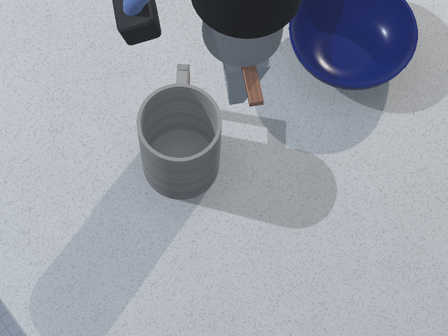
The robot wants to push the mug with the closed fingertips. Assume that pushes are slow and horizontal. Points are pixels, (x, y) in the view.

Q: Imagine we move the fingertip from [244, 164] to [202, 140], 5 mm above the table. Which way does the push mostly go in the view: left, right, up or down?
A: left

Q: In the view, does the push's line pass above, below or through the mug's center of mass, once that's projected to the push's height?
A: Above it

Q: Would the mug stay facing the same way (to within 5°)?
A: No.
